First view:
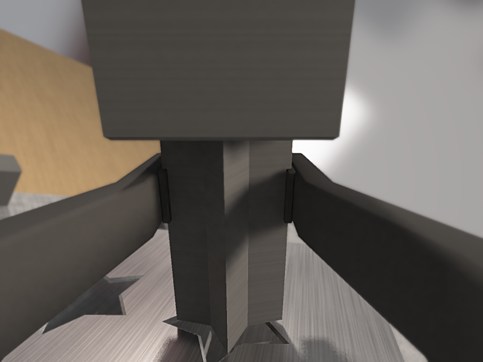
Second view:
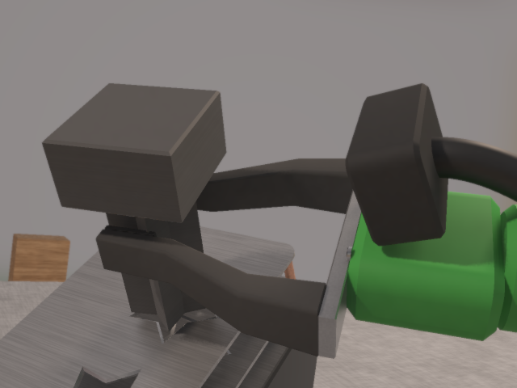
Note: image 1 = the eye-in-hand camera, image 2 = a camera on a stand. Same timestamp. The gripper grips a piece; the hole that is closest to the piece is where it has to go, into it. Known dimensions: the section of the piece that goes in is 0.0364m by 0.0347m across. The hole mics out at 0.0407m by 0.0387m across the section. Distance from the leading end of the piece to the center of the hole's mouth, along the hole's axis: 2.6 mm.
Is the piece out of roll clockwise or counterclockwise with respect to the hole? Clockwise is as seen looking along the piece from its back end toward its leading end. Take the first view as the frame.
counterclockwise

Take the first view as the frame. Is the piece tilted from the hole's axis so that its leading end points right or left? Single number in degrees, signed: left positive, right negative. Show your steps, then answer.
Leading end at (230, 306)
50 mm back along its center line: (228, 177)
If it were straight, that would be at (229, 172)
The difference has a component of 1.7 px left
At about 3.15 px/mm, that's 1.7 / 3.15 = 0.5 mm
Its back end leans asin(0.5 / 50) = 1° that way, so its leading end points right
Answer: -1

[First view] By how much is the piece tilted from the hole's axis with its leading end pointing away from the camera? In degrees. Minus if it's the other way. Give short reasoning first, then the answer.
Leading end at (230, 306)
50 mm back along its center line: (228, 177)
If it were straight, that would be at (229, 172)
The difference has a component of 3.8 px towards the camera
At about 0.6 px/mm, that's 3.8 / 0.6 = 6.3 mm
Its back end leans asin(6.3 / 50) = 7° that way, so its leading end points away from the camera
Answer: 7

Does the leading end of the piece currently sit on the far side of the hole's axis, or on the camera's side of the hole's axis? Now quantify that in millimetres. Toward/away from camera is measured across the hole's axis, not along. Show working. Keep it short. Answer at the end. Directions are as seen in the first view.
The first view: leading end at (230, 306), hole at (228, 317)
The second view: leading end at (172, 300), hole at (178, 305)
Let g be the gap along the axis, d the offset away from the first view's camera, and s the offset to the right in the first view
s ≈ 0.7 mm
In the first view it looks 3.6 mm out along the axis: 0.79 g + 0.62 d = 3.6
In the second view it looks -1.8 mm across the axis (right is positive): -0.84 d + 0.55 s = -1.8
Solving: g = 2.5 mm, d = 2.6 mm
Answer: 2.6 mm to the far side

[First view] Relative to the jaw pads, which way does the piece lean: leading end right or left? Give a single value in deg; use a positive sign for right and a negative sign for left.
0

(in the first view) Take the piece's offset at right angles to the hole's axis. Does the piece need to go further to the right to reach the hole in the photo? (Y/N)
N

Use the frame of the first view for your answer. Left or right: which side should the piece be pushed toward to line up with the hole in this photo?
left
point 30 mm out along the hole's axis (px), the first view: (227, 239)
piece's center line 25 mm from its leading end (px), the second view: (164, 259)
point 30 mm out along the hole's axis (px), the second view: (161, 254)
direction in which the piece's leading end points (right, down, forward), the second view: [0.06, 0.82, 0.57]
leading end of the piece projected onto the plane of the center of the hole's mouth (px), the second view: (174, 304)
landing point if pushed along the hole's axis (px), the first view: (230, 312)

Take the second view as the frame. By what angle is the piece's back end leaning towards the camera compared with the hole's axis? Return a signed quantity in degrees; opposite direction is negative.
4
